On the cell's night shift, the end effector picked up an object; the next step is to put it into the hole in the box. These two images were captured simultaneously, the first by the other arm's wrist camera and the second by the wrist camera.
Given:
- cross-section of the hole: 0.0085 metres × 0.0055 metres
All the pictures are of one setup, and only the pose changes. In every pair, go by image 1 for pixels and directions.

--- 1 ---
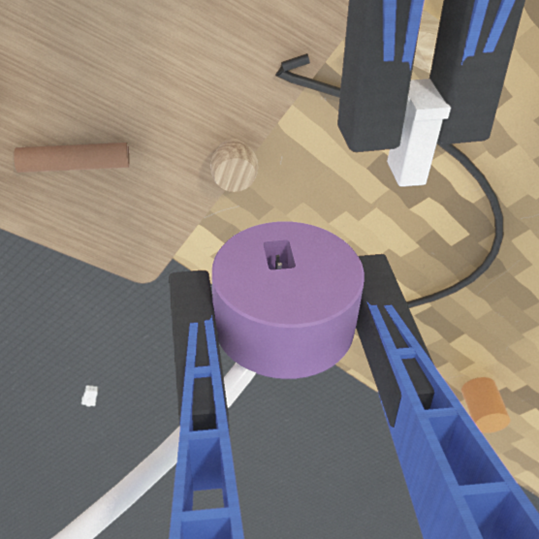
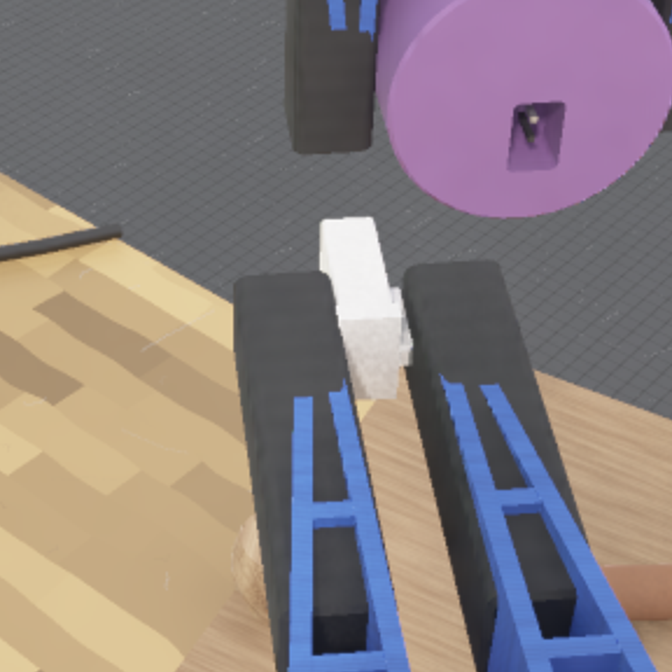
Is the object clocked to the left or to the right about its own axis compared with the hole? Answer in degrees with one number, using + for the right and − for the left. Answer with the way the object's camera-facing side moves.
0

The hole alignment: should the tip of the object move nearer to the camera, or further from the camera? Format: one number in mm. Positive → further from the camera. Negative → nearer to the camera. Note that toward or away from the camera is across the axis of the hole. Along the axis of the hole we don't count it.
-6.6

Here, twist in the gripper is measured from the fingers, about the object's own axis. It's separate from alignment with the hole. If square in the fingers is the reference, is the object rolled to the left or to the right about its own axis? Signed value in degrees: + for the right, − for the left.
0
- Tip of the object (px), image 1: x=405, y=173
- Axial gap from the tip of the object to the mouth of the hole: 18.1 mm

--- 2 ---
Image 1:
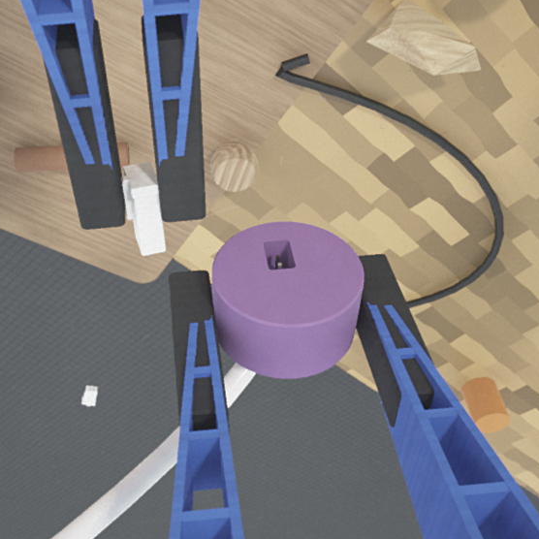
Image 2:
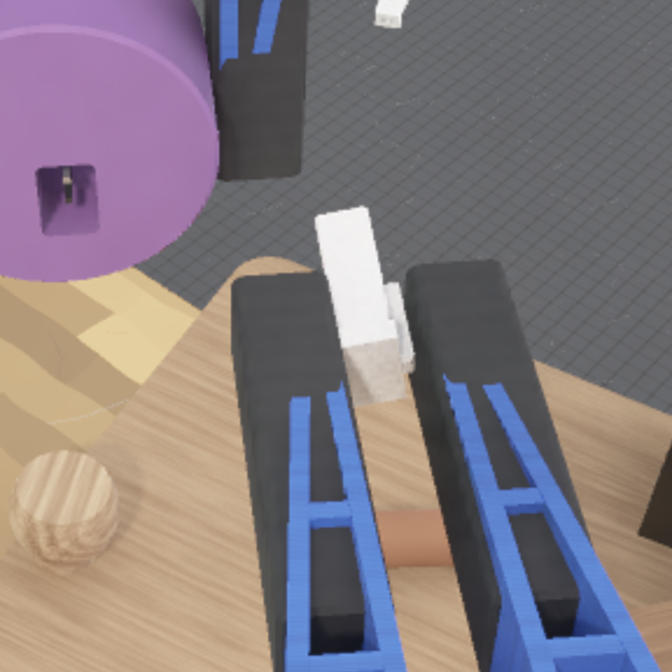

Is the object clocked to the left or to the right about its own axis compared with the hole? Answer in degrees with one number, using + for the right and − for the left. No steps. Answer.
10

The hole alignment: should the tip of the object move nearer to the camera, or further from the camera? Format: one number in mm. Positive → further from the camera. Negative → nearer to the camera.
-4.2

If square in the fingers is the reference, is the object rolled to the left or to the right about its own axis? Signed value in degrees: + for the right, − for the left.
10
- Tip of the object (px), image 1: x=150, y=243
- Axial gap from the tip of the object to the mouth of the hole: 0.6 mm

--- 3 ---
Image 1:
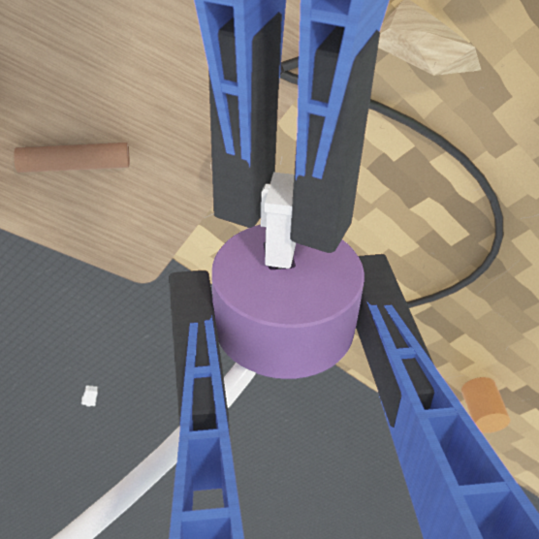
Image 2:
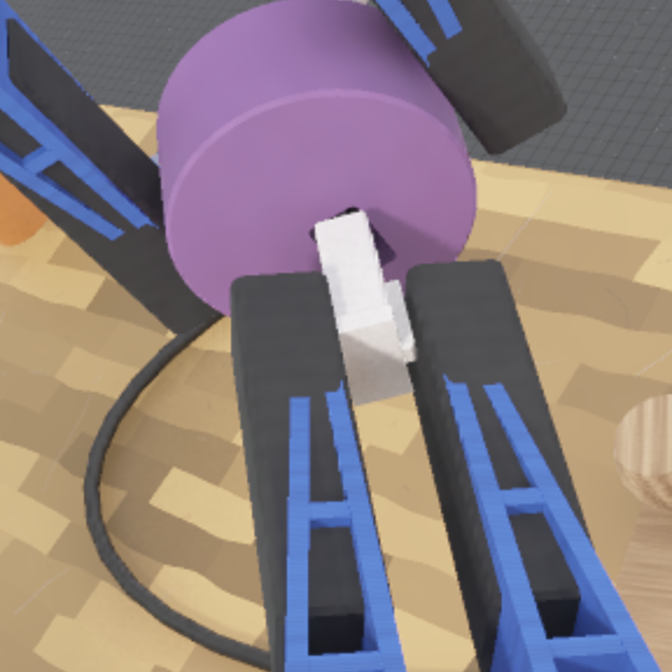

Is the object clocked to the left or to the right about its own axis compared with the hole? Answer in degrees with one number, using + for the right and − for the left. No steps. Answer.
-19

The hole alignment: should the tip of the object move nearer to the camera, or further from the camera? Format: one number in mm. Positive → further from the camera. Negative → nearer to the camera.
1.4

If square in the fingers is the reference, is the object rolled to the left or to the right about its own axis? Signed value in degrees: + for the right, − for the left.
15
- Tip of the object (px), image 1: x=280, y=254
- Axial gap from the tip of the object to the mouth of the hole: 1.5 mm

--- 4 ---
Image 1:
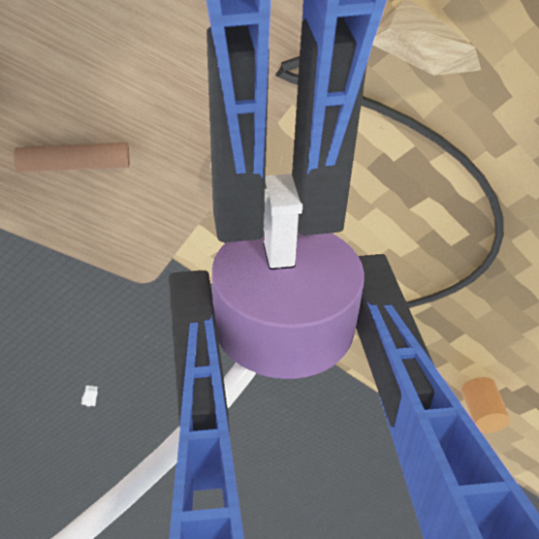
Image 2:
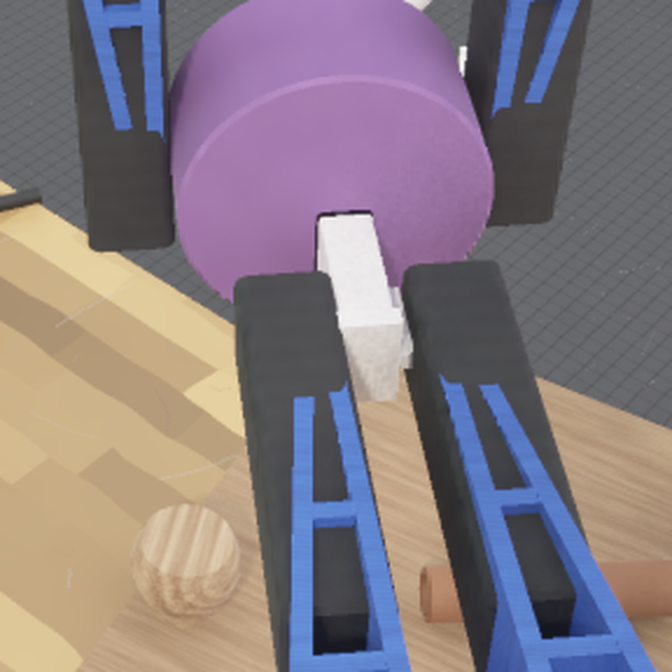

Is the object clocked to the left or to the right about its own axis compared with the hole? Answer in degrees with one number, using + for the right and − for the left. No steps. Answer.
0

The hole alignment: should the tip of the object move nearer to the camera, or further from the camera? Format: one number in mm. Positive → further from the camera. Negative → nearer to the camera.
0.0

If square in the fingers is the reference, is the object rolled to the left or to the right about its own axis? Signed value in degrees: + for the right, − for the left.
0
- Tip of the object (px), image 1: x=279, y=254
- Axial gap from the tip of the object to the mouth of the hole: 0.2 mm

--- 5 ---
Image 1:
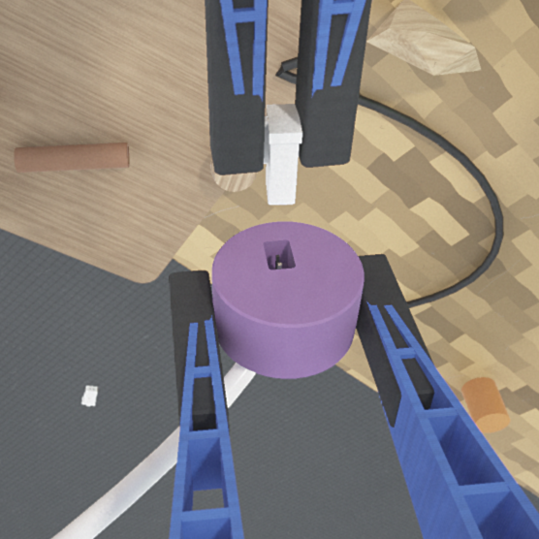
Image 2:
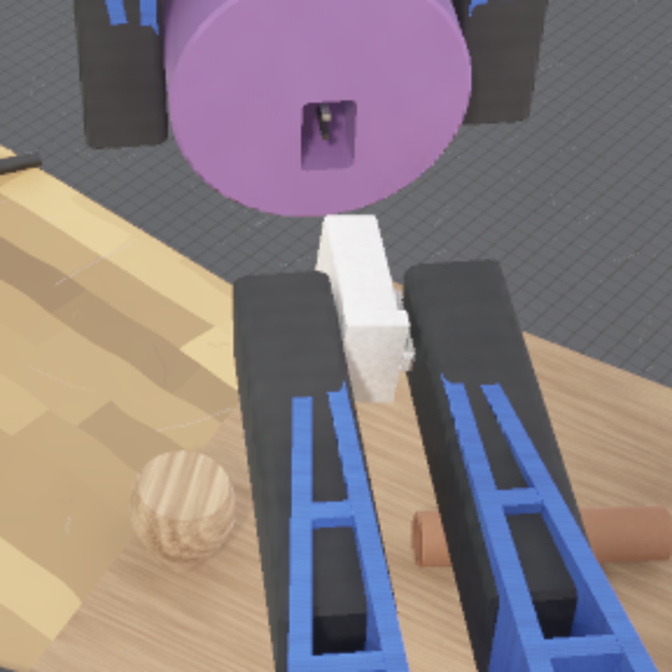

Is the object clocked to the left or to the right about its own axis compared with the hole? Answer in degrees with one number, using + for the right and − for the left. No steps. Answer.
-5

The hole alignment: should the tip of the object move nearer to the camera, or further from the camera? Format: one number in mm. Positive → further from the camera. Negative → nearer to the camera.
-3.0

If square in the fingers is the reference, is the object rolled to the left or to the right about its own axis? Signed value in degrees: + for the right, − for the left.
-5
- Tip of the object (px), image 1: x=279, y=192
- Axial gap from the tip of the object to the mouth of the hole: 13.6 mm

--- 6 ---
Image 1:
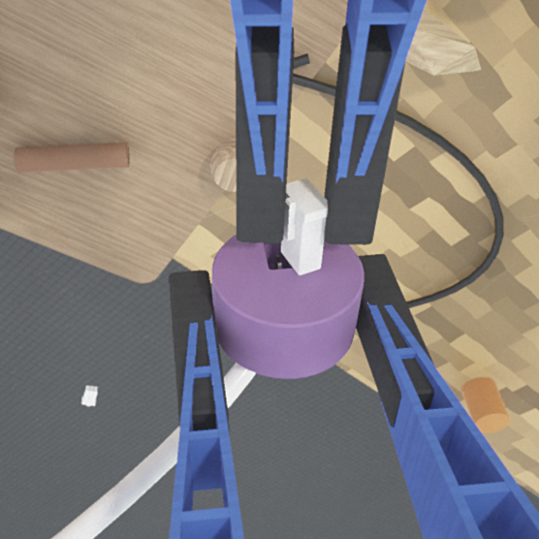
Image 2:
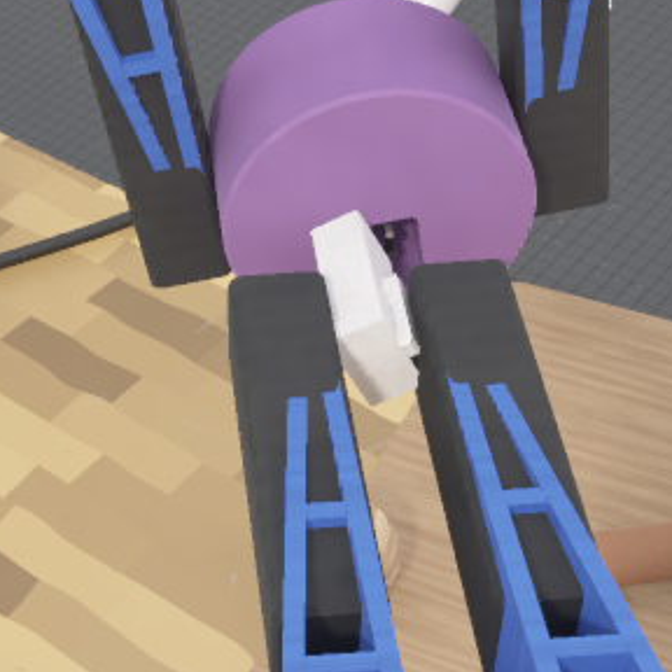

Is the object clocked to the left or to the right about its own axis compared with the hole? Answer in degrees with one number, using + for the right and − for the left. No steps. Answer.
18

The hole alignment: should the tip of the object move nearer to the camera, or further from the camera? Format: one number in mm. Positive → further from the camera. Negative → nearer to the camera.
1.4

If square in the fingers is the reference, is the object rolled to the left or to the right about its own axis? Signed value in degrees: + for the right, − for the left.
27
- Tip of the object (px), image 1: x=300, y=260
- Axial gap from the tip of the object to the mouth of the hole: 0.2 mm
